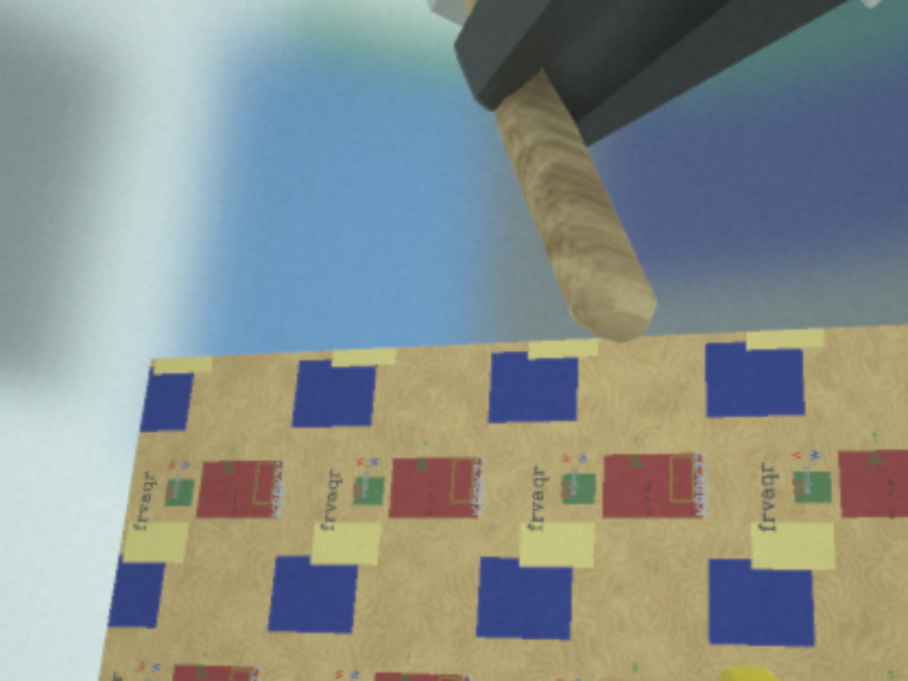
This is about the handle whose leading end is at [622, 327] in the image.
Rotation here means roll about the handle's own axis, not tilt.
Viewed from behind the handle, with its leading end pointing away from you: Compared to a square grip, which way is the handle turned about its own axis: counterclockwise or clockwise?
Clockwise

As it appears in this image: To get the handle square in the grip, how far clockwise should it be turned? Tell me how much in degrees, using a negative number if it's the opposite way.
16

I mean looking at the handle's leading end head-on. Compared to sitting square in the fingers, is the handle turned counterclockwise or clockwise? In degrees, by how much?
Counterclockwise, 16 degrees

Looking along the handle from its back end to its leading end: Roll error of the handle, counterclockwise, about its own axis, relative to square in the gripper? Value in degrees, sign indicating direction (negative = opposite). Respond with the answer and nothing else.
-16
